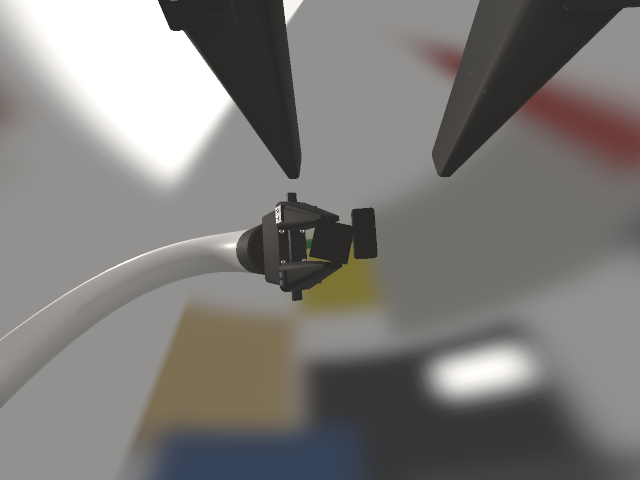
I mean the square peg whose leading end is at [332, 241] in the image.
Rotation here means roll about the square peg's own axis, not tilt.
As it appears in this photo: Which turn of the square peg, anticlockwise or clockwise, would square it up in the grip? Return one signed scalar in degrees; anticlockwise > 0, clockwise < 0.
15
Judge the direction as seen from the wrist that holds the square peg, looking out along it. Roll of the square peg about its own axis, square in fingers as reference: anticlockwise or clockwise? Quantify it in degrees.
15° anticlockwise
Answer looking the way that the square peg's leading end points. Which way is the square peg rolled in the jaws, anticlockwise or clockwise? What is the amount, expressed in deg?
15° anticlockwise
